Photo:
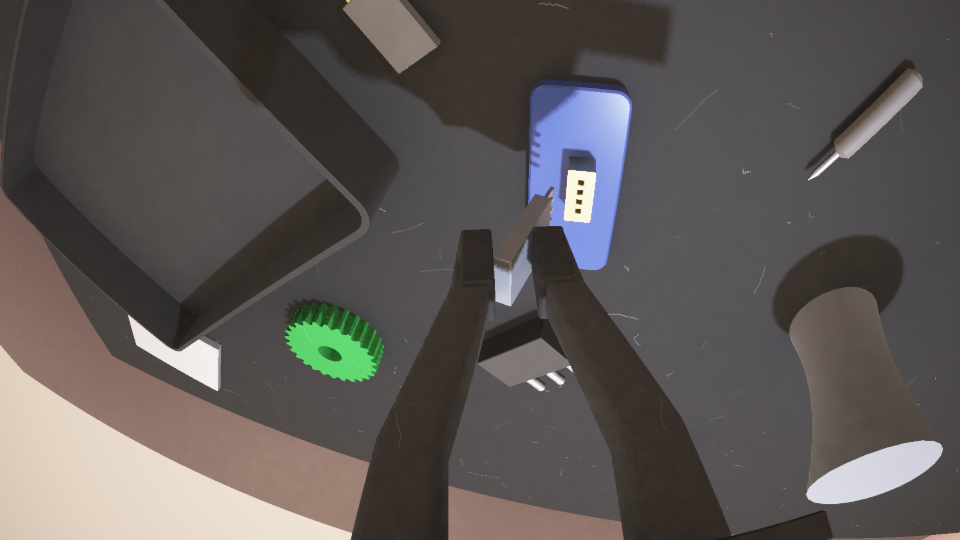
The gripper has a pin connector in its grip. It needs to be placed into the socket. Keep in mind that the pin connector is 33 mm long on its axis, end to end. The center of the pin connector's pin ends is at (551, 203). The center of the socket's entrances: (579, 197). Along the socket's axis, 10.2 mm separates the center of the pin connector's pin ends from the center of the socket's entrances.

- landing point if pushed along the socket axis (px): (553, 183)
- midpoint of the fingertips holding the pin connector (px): (512, 248)
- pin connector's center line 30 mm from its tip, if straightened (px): (541, 281)
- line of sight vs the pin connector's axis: 41°
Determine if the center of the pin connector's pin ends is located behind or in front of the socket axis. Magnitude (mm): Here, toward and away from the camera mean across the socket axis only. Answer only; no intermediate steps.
in front, 4.4 mm
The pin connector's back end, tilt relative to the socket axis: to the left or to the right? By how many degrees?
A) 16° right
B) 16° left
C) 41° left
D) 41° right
B
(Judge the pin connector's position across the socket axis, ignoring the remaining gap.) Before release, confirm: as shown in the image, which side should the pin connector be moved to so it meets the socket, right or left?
Right
